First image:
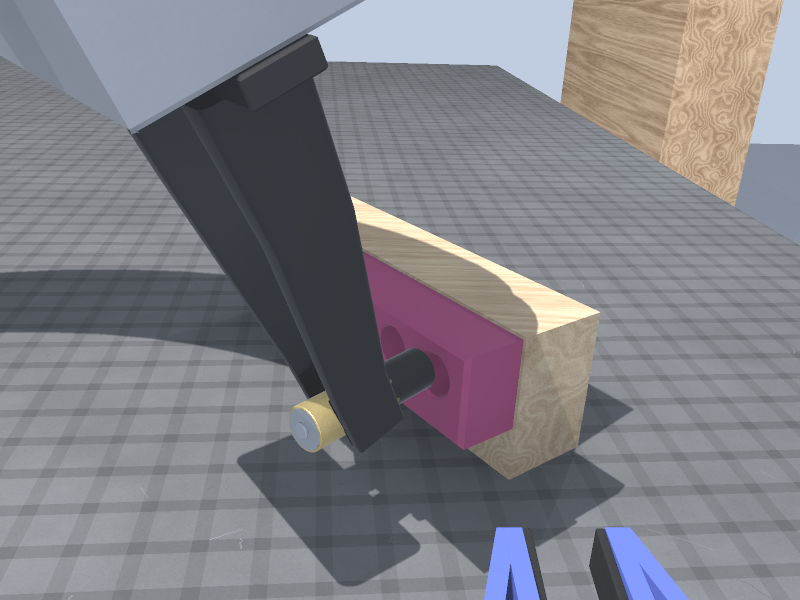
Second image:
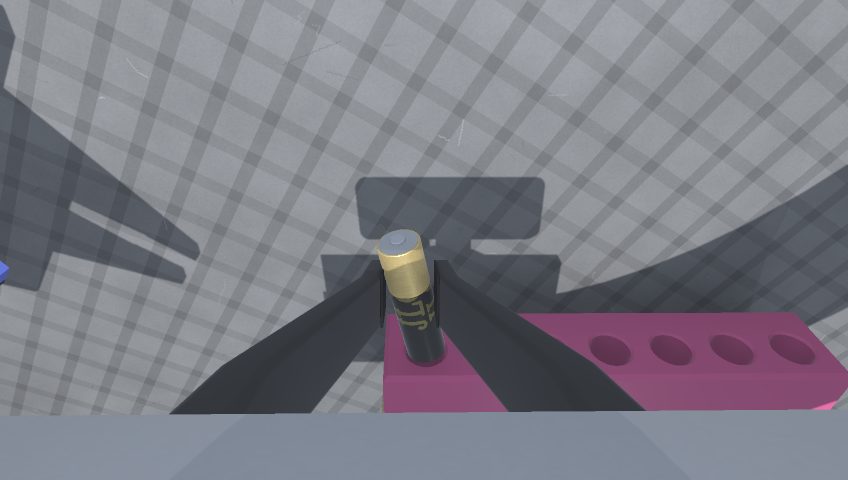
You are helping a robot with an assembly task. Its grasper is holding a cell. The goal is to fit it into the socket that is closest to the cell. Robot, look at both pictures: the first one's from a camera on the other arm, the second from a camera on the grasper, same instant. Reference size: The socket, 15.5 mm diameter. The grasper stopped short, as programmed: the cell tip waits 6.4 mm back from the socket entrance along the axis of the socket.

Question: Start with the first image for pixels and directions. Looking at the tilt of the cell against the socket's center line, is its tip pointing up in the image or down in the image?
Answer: Up
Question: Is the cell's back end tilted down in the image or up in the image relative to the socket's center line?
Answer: Down
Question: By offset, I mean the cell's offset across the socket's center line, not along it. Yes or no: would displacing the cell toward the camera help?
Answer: No
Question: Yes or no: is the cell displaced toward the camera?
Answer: Yes
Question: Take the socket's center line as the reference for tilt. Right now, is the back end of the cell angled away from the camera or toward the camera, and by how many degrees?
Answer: Toward the camera, 9 degrees
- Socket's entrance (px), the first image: (433, 375)
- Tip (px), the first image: (419, 368)
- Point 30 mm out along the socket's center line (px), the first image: (358, 401)
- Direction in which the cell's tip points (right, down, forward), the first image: [0.68, -0.29, 0.67]
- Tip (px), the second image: (426, 348)
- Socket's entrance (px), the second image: (425, 349)
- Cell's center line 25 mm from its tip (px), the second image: (413, 299)
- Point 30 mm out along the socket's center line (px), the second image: (427, 291)
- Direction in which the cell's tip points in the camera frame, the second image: [0.19, 0.80, 0.56]
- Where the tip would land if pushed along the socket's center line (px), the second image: (425, 359)
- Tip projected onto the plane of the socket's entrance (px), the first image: (434, 362)
